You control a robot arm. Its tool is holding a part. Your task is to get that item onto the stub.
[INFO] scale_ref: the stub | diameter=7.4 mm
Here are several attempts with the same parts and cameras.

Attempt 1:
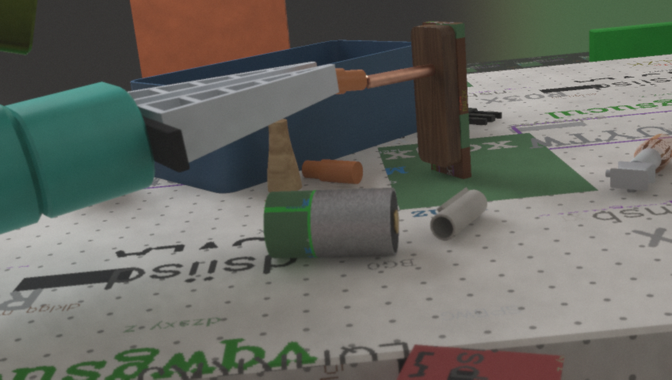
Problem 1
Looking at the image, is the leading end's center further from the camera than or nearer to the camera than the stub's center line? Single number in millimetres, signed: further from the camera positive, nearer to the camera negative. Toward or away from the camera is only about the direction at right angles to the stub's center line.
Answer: 0
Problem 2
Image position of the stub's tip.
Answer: (366, 82)

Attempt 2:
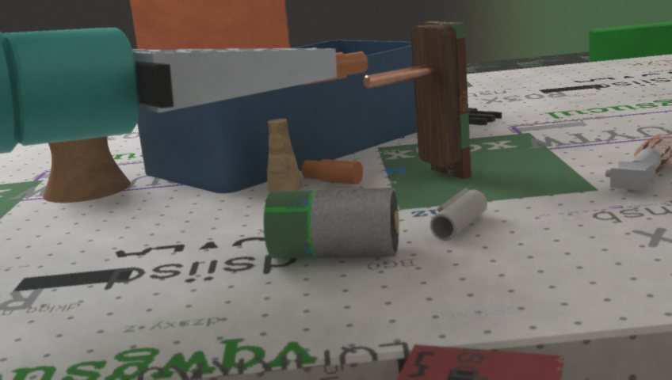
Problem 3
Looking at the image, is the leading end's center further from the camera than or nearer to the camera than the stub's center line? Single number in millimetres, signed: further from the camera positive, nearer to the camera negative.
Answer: -4
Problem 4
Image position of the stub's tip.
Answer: (366, 82)

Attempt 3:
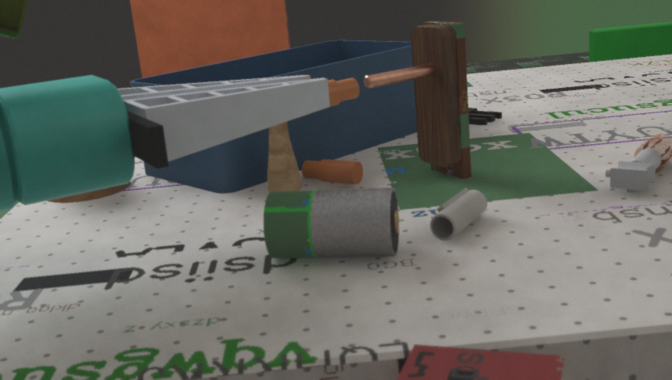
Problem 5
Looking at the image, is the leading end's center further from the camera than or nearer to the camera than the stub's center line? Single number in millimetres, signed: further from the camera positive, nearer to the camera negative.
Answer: 0
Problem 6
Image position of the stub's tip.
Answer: (366, 82)

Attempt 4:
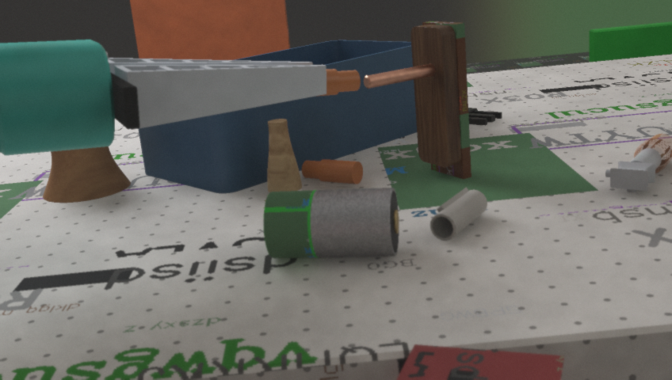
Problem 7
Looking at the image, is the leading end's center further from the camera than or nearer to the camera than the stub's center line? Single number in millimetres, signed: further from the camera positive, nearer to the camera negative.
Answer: -2
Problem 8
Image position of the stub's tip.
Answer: (366, 82)

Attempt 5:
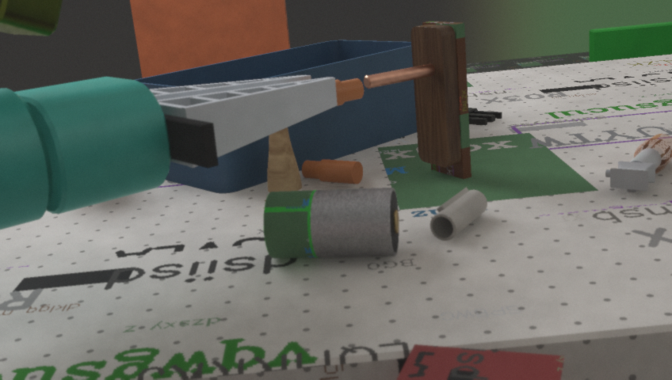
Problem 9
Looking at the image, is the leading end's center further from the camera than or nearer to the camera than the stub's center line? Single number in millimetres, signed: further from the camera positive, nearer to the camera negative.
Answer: -2
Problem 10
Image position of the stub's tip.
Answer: (366, 82)

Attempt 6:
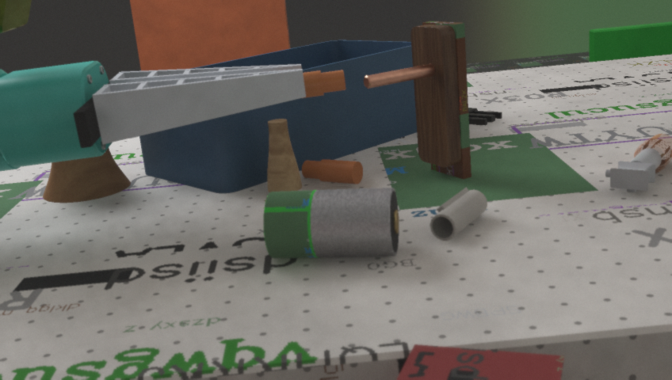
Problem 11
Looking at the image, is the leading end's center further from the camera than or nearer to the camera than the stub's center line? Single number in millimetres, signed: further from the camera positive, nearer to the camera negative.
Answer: 11
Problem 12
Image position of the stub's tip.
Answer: (366, 82)

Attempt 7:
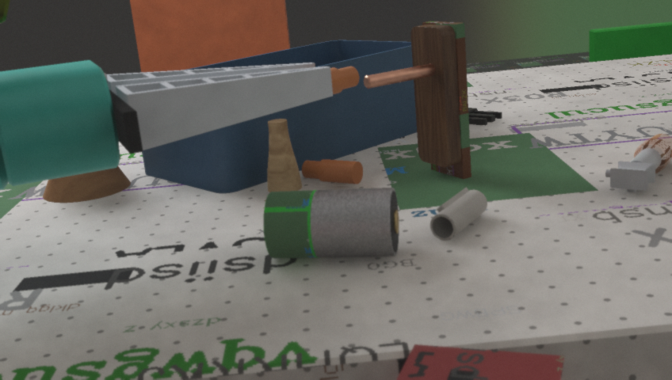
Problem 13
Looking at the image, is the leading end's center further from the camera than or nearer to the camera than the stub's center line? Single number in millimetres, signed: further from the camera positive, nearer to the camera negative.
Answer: -1
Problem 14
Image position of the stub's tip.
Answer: (366, 82)

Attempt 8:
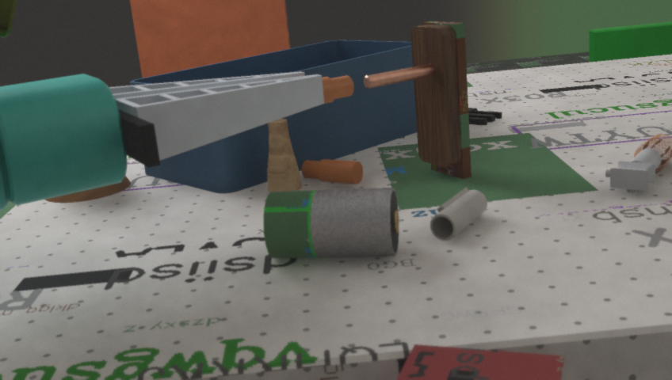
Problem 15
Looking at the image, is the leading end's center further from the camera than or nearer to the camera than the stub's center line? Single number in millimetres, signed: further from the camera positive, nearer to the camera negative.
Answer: 0
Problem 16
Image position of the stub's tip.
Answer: (366, 82)
